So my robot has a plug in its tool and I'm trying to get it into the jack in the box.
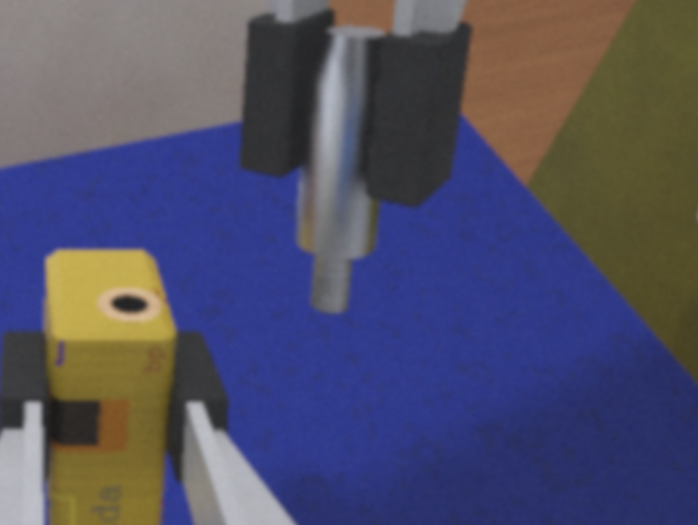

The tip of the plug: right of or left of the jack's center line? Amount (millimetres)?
29.4 mm right

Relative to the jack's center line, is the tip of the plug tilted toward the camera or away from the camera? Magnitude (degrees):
3° toward

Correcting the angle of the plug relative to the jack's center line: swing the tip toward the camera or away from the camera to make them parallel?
Away

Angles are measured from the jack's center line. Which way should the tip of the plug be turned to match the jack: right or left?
Left

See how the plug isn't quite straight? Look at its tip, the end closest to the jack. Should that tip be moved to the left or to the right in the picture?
Left
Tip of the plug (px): (327, 308)
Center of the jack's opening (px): (129, 304)
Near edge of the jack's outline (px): (126, 314)
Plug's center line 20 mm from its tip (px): (340, 184)
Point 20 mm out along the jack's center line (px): (135, 184)
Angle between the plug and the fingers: 0°

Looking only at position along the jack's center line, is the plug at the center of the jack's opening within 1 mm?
Yes
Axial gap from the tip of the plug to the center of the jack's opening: 0.3 mm
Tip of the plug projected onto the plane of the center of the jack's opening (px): (327, 310)
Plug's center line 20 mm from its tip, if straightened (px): (345, 187)
